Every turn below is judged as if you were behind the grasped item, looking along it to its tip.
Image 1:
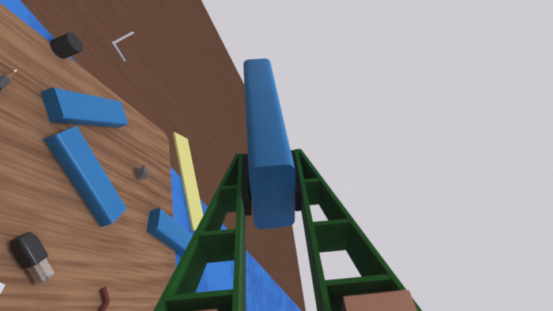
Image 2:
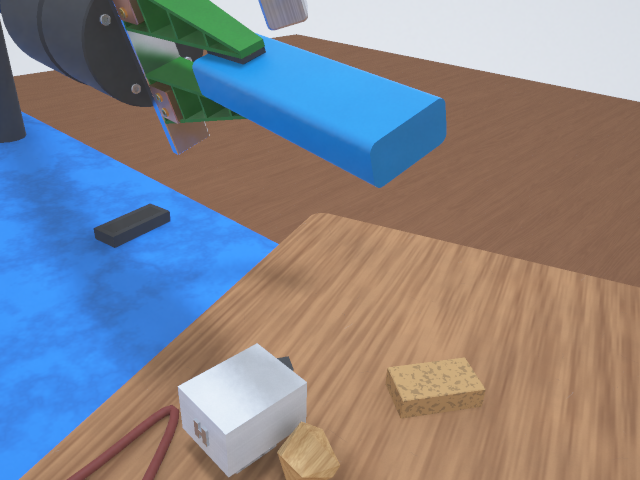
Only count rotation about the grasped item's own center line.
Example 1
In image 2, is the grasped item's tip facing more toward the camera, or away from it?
Toward
